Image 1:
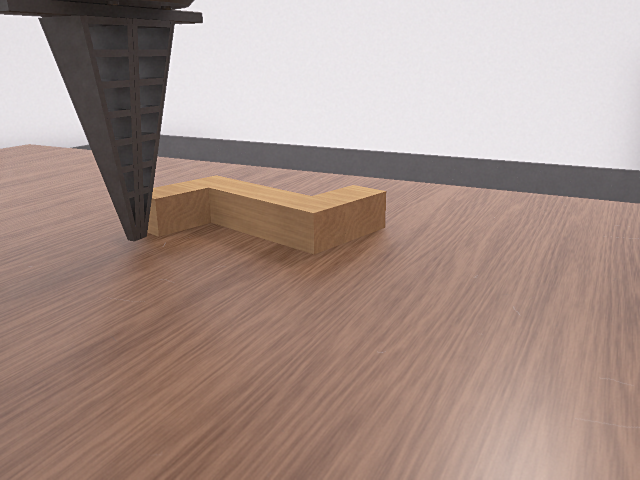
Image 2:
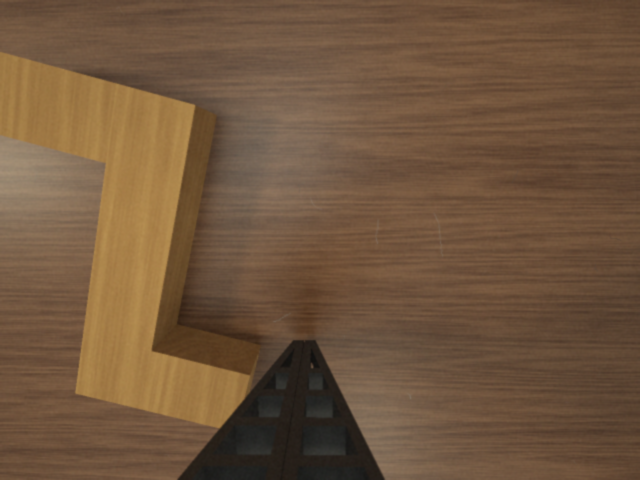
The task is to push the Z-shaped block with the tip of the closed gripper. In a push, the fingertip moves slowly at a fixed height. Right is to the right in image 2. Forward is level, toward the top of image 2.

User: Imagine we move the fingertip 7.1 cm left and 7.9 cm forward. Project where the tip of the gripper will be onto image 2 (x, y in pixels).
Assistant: (110, 147)

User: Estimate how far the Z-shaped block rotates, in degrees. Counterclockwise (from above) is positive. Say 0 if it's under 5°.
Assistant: 25
